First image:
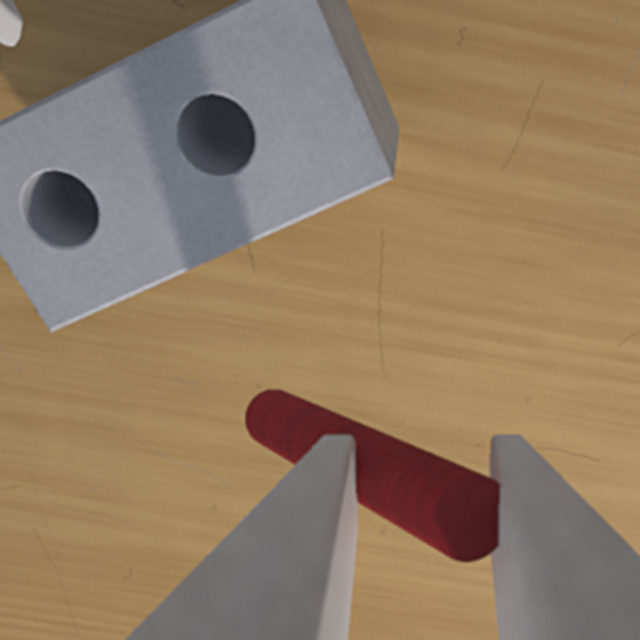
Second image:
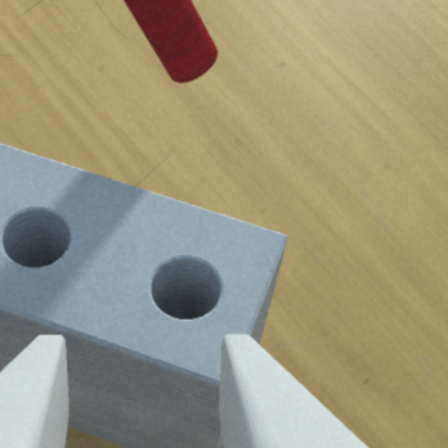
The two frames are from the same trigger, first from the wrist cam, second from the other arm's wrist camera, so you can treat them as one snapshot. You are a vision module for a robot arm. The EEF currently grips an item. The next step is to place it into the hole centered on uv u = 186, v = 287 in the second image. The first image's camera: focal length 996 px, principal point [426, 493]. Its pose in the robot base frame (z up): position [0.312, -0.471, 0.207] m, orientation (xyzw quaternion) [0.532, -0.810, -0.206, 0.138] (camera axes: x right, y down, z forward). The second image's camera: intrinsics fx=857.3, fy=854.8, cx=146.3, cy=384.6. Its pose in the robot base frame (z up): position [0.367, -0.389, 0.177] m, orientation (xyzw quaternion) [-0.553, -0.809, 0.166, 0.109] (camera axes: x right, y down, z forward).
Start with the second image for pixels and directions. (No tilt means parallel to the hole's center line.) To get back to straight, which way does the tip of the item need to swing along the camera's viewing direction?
Away from the camera
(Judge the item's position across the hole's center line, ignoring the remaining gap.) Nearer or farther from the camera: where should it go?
nearer
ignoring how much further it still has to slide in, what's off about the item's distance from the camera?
it's too far
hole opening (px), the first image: [60, 210]
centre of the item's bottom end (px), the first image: [273, 417]
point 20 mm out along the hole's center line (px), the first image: [11, 245]
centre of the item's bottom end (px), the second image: [193, 63]
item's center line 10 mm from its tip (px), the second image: [167, 17]
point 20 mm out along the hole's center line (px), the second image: [191, 216]
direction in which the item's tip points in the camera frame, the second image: [0.47, 0.49, 0.73]
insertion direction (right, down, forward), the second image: [0.01, 0.39, 0.92]
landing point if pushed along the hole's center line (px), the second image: [192, 73]
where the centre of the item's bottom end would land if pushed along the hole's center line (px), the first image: [275, 411]
